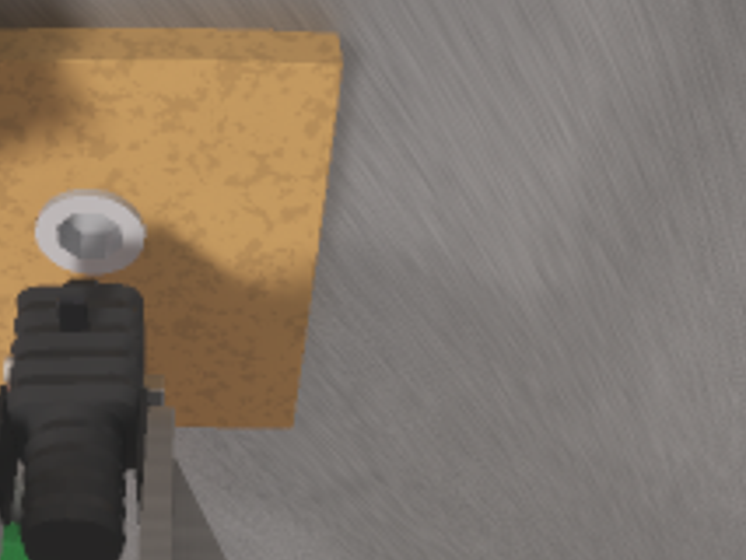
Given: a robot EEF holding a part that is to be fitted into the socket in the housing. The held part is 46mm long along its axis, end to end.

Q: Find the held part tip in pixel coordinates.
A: [84, 297]

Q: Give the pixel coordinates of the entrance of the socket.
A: [89, 236]

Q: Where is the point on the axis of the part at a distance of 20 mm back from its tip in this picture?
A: [78, 396]

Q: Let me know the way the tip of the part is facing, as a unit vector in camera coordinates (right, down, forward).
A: [-0.04, -0.82, 0.57]

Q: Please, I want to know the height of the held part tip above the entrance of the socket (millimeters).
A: 10.9

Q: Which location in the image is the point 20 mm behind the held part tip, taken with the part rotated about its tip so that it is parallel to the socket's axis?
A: [72, 396]

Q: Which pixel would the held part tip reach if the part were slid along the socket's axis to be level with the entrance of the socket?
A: [90, 250]

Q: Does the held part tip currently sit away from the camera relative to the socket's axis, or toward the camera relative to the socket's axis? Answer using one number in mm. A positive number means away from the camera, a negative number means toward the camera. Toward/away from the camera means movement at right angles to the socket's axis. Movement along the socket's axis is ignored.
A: 3.2

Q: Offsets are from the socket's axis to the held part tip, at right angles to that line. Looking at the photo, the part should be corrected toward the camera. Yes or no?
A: Yes

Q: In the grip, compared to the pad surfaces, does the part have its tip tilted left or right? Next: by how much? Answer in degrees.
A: 3° left

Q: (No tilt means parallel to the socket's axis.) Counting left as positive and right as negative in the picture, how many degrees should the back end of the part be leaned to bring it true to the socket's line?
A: 3°
